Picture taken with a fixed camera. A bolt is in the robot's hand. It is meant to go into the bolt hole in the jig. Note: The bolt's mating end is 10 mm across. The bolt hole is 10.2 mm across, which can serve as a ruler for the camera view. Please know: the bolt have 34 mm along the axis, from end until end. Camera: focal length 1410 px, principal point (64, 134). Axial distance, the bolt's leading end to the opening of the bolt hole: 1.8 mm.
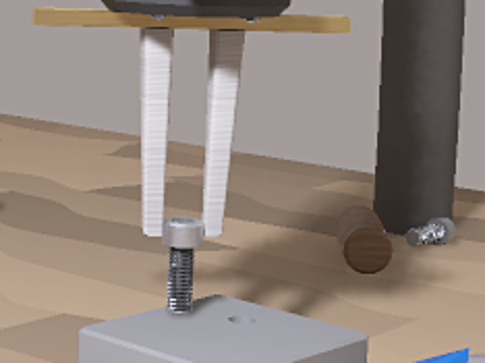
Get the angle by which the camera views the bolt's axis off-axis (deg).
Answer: 75 degrees
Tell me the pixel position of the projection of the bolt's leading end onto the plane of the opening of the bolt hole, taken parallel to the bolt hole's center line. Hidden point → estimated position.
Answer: (178, 314)
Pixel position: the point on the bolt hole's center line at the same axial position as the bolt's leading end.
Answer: (242, 315)
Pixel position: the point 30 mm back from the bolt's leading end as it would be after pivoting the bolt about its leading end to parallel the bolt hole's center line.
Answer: (182, 231)
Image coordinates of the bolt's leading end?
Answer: (178, 310)
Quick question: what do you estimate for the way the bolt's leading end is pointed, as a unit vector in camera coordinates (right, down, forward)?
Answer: [-0.04, 0.99, 0.14]
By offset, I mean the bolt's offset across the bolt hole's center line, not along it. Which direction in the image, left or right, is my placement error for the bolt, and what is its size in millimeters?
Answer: Left, 24 mm
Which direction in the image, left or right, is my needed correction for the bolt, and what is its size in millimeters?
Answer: Right, 24 mm
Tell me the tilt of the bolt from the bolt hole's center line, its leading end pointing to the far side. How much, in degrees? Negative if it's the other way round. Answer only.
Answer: 0
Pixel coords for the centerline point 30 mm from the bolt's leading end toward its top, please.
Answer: (182, 231)
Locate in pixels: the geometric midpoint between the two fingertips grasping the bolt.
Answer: (182, 235)
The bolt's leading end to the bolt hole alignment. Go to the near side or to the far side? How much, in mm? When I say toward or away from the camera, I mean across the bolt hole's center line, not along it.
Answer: Hard to tell from this view: somewhere between 11 mm to the near side and 2 mm to the far side. A closer look or another angle would help.
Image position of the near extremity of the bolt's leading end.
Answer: (178, 313)
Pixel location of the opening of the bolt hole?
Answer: (242, 319)
